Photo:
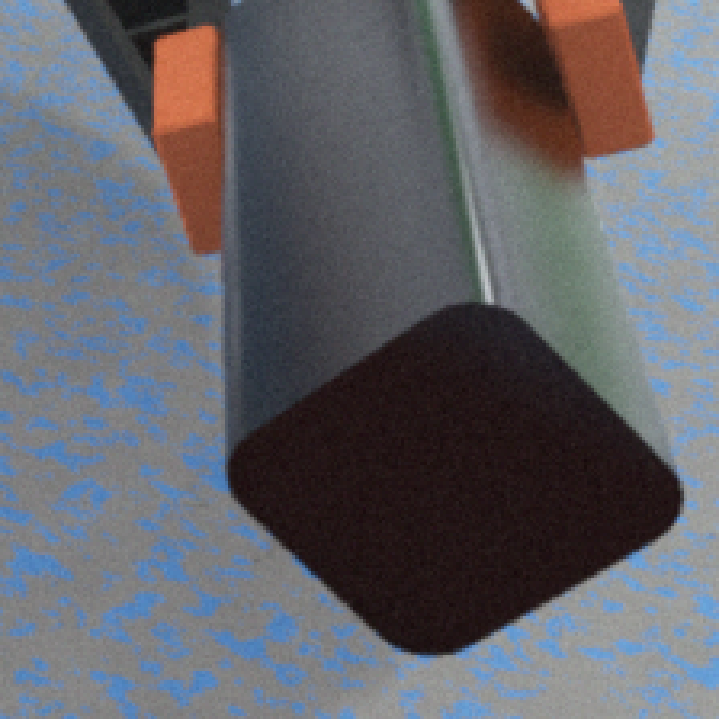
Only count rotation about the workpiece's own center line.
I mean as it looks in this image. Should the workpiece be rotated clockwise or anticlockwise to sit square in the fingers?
clockwise

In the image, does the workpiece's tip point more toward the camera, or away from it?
toward

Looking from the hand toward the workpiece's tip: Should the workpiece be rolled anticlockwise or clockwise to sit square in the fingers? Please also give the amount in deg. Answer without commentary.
anticlockwise, 25°
